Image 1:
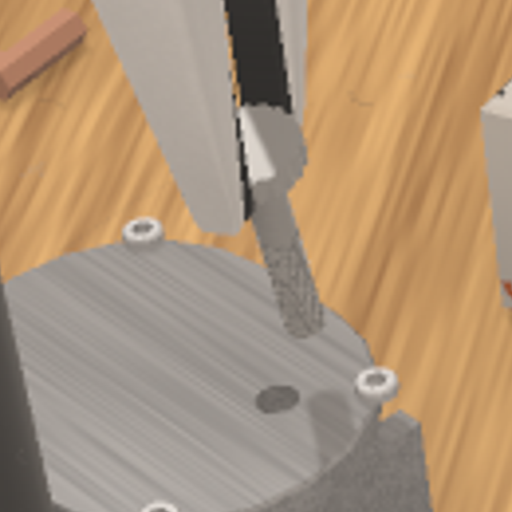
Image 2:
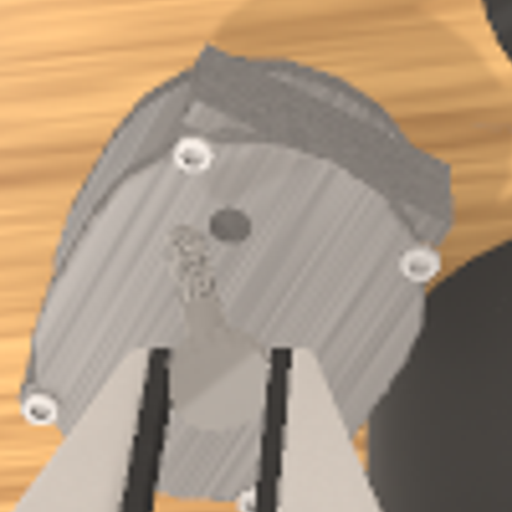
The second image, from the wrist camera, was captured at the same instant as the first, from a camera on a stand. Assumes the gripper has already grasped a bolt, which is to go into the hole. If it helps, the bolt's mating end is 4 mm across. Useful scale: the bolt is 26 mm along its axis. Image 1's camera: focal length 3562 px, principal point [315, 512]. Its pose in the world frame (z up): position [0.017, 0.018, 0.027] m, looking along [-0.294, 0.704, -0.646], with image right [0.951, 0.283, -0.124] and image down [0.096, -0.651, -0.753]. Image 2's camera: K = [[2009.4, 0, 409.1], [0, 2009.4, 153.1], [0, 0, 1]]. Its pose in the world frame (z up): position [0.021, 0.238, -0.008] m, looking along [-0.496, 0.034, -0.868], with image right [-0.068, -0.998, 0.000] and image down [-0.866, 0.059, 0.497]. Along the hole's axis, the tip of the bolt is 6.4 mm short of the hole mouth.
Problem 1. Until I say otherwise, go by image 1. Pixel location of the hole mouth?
[277, 399]

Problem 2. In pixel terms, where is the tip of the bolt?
[305, 323]

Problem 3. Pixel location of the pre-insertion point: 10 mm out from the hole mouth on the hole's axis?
[263, 317]

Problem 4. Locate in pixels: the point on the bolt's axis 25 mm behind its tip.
[251, 149]

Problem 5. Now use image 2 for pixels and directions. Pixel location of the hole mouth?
[230, 226]

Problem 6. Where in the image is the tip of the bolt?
[183, 240]

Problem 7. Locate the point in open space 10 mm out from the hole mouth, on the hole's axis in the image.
[222, 279]

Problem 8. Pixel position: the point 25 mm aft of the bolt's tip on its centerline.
[221, 383]

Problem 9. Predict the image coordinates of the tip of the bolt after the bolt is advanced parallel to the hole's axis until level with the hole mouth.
[189, 207]

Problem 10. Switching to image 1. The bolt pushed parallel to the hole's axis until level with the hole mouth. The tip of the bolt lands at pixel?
[313, 375]

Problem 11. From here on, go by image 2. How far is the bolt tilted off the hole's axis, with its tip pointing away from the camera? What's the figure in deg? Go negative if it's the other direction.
3

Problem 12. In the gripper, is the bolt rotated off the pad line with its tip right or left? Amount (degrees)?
left, 13 degrees

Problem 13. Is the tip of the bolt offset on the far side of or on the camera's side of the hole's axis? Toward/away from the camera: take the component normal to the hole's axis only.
camera's side

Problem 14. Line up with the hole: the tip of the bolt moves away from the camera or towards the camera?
away

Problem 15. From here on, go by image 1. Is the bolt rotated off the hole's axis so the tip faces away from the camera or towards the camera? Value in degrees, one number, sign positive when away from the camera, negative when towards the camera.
12

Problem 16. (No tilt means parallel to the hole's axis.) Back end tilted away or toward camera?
toward

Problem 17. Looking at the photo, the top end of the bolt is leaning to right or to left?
left

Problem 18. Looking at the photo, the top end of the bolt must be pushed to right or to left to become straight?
right
